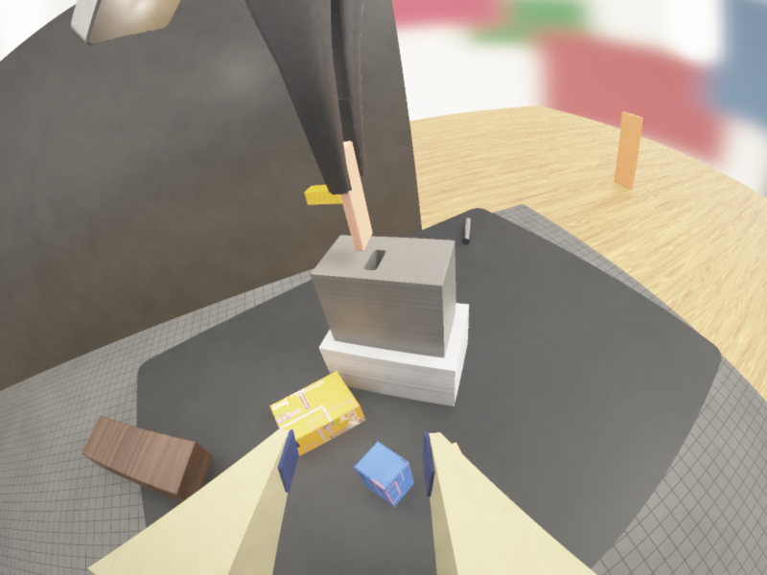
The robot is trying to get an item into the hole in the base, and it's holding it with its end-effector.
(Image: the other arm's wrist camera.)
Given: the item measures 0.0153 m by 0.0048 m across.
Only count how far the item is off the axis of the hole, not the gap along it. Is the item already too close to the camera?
No
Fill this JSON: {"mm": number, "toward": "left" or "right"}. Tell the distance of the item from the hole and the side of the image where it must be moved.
{"mm": 4, "toward": "right"}
